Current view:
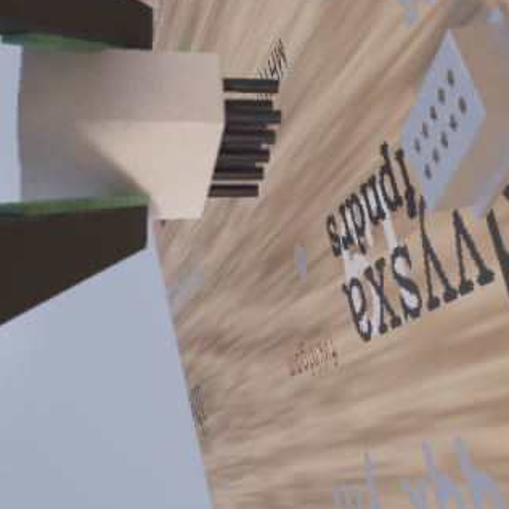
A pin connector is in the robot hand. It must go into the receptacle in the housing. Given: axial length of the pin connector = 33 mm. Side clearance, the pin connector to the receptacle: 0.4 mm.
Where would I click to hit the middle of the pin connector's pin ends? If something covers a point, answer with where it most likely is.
[267, 140]
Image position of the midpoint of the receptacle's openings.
[437, 126]
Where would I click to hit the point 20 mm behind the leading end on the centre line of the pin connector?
[122, 138]
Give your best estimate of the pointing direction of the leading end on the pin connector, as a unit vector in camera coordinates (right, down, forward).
[0.93, 0.03, 0.36]
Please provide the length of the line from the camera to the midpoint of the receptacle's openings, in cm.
16.9 cm
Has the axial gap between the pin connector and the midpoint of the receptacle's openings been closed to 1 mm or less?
no
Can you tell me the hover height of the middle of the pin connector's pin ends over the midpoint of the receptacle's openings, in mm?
28.9
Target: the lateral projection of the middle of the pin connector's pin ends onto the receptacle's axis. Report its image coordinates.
[262, 159]
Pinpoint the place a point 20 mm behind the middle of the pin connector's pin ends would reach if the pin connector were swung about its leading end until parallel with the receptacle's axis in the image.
[125, 165]
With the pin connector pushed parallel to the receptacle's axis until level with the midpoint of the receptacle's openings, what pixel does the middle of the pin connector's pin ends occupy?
[445, 108]
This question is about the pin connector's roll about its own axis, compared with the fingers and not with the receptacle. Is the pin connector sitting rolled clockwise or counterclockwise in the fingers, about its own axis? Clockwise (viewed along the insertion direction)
counterclockwise
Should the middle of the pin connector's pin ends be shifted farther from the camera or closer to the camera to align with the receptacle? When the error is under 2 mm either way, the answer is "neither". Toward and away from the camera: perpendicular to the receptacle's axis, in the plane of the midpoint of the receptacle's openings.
farther
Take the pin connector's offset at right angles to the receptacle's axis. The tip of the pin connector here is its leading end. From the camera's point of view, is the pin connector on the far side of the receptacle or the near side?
The near side
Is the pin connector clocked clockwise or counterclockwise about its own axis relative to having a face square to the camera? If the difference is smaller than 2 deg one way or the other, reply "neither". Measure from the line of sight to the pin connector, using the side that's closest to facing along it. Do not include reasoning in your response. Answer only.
counterclockwise
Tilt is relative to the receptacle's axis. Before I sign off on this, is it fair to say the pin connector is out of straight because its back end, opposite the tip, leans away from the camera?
Yes
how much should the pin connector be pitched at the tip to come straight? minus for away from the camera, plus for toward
-5°
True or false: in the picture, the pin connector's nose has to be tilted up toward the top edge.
True
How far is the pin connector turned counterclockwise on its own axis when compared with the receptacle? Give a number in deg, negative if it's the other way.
0
